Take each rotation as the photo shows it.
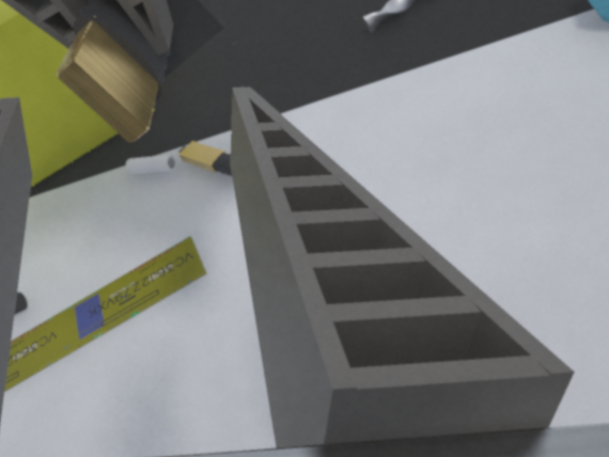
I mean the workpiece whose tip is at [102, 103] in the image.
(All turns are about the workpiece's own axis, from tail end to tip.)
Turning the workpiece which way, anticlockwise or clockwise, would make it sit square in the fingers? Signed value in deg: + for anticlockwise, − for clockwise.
-12
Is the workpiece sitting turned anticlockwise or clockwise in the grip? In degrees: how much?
Anticlockwise, 12°
